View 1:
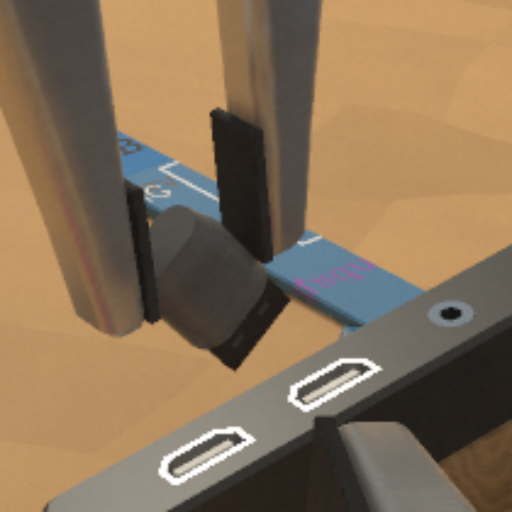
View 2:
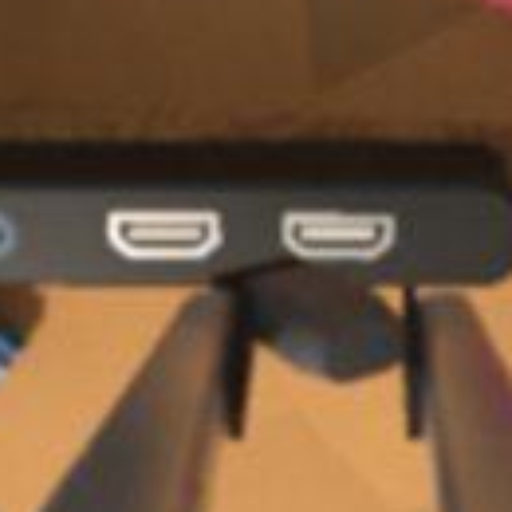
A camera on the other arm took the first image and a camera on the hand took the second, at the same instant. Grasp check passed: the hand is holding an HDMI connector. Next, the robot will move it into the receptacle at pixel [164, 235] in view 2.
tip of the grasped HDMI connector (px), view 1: (254, 330)
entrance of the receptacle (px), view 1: (330, 381)
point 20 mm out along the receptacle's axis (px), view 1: (323, 280)
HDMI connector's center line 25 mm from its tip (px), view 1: (173, 255)
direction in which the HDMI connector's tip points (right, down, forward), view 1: [0.57, 0.40, 0.72]
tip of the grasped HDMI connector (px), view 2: (254, 278)
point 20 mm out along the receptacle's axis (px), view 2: (147, 288)
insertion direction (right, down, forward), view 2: [0.00, -0.42, 0.91]
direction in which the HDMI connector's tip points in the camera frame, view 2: [-0.55, -0.33, 0.77]
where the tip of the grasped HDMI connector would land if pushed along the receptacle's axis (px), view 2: (261, 230)
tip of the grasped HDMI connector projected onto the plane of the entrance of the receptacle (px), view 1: (263, 423)
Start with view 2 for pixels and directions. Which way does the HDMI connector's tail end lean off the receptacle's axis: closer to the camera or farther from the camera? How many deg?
closer, 11°
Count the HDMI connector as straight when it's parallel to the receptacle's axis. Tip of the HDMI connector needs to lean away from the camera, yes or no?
No
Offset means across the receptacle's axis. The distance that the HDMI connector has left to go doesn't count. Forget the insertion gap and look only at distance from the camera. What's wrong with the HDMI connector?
Too close to the camera.
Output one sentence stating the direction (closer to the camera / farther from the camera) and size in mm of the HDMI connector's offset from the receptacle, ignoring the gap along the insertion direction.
The HDMI connector is 5 mm closer to the camera.
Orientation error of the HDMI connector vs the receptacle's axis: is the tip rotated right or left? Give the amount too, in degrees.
left, 31°
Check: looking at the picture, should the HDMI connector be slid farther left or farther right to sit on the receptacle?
Farther left
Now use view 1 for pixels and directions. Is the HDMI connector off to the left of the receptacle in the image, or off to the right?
It's off to the left.
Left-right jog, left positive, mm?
-11 mm
